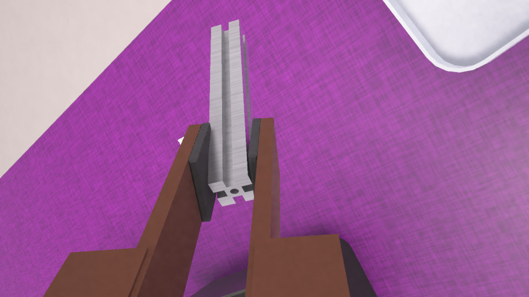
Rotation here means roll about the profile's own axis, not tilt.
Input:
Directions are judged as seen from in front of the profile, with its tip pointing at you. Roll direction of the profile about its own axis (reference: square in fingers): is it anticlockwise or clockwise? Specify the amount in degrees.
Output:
clockwise, 9°

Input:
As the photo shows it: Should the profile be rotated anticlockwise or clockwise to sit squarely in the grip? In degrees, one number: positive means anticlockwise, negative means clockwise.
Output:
-9

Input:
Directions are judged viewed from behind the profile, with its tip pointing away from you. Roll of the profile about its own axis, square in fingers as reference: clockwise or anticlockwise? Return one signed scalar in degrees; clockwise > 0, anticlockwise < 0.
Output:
-9
